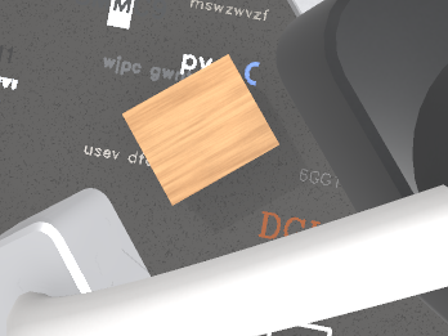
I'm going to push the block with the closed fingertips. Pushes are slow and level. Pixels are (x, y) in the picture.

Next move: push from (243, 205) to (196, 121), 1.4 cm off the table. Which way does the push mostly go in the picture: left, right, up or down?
up

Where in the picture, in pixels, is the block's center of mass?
(199, 126)

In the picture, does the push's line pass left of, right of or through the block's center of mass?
Through it

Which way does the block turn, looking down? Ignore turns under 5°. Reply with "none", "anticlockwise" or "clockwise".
none
